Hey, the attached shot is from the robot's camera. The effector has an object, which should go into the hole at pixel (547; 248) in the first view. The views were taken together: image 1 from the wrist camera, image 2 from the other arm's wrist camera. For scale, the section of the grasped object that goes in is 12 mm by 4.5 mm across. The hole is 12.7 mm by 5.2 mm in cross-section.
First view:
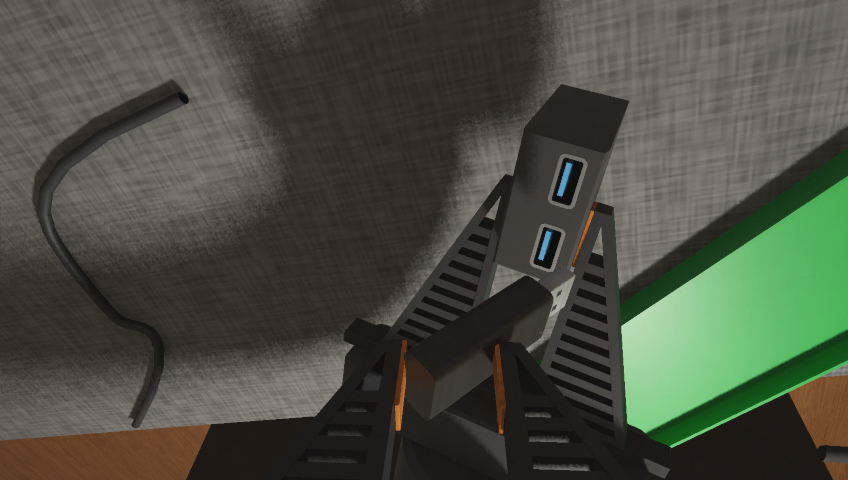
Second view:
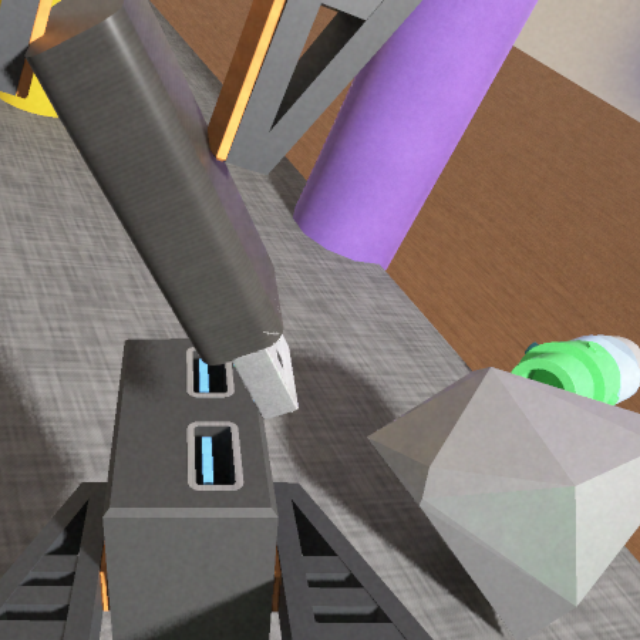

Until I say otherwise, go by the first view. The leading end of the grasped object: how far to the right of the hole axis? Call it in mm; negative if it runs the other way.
+7.8

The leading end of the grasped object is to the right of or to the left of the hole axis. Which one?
Right

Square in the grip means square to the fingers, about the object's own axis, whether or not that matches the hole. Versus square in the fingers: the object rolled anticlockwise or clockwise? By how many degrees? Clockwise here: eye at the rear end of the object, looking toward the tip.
8° clockwise

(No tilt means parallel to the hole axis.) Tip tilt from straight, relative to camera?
9° toward the camera.

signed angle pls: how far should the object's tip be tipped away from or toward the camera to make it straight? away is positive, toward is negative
+9°

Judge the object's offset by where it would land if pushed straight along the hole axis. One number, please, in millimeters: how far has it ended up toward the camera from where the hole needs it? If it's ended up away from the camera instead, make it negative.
-1.0 mm

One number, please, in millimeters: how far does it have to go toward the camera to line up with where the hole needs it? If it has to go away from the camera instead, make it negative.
+1.0 mm

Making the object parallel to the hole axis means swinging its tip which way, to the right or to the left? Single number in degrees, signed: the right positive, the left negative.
-24
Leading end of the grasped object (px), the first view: (563, 285)
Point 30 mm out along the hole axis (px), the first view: (518, 308)
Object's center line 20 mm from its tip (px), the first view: (512, 321)
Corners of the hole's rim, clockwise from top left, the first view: (543, 226), (562, 232), (550, 269), (532, 263)
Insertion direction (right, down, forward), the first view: [0.40, -0.46, 0.79]
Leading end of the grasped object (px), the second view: (277, 383)
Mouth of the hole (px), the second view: (214, 454)
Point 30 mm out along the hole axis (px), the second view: (217, 252)
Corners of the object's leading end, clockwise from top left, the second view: (257, 358), (289, 347), (299, 410), (264, 421)
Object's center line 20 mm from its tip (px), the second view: (213, 261)
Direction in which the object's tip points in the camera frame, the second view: [0.44, 0.71, 0.55]
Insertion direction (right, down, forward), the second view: [0.02, 0.86, 0.51]
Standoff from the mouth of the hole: 12.6 mm
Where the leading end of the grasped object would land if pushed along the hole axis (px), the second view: (272, 461)
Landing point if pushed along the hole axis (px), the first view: (572, 261)
